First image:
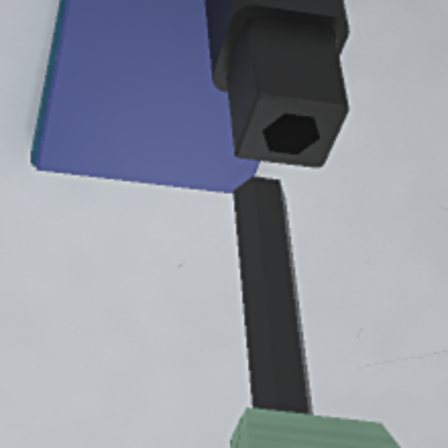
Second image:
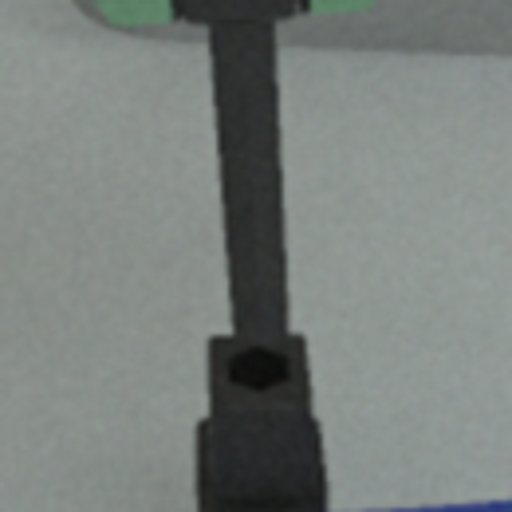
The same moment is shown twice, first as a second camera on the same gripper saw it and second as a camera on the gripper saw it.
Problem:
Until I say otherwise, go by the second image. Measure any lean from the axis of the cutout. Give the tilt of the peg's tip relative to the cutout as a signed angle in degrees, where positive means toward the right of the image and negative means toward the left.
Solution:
+2.1°

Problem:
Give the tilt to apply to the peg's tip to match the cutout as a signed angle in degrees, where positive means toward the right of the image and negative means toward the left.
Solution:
-2.1°

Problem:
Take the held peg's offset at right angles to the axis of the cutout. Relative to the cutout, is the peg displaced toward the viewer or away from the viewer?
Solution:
Toward the viewer

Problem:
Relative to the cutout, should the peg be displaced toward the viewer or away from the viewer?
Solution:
Away from the viewer
